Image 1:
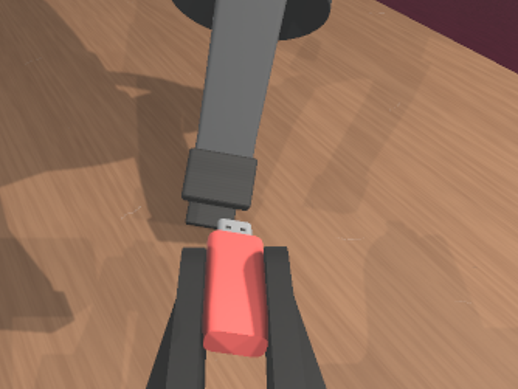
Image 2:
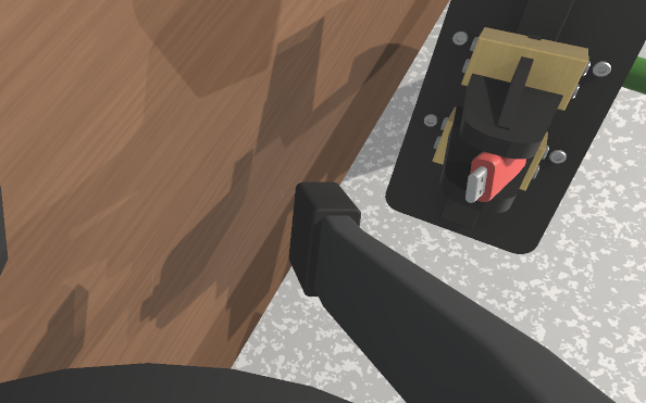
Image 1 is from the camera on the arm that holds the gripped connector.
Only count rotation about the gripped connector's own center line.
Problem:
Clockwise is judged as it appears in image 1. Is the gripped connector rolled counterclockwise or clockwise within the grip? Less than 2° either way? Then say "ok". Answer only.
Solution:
Clockwise
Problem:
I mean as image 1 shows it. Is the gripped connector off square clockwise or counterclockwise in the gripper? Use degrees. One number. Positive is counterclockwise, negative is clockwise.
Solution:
-12.4
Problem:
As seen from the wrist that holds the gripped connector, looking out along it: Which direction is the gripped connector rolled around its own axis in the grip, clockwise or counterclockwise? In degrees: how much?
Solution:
Clockwise, 12.4°
